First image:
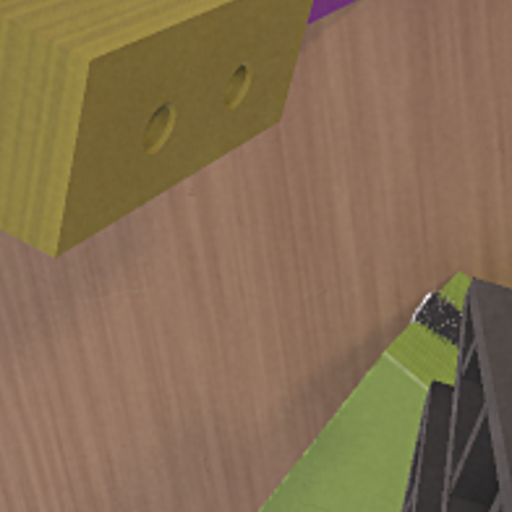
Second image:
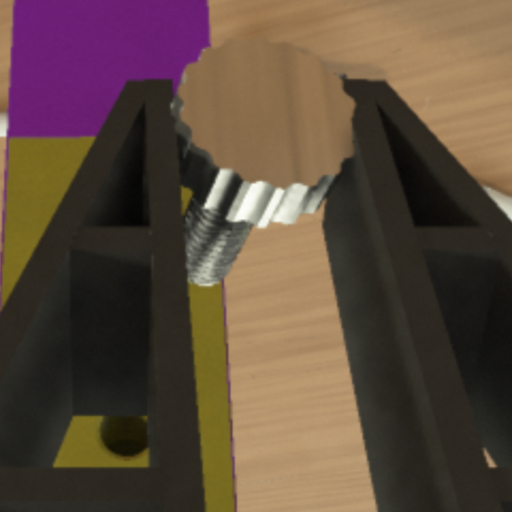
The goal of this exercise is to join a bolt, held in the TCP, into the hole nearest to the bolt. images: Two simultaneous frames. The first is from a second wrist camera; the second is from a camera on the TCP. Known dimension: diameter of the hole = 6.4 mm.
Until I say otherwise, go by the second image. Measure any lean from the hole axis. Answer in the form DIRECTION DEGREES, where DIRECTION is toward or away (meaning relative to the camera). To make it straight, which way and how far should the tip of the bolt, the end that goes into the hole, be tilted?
away 3
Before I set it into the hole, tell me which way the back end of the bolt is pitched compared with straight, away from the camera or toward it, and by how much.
Away from the camera by 3°
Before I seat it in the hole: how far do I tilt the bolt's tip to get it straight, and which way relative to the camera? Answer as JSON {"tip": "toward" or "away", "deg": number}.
{"tip": "away", "deg": 3}
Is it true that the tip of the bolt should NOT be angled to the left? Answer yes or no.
yes
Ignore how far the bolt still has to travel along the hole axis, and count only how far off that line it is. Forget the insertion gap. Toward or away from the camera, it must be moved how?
Toward the camera
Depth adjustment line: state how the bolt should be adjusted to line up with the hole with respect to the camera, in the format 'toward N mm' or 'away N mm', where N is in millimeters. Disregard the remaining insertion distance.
toward 1.2 mm
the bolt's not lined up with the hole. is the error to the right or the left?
to the right
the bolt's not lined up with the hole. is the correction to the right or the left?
to the left
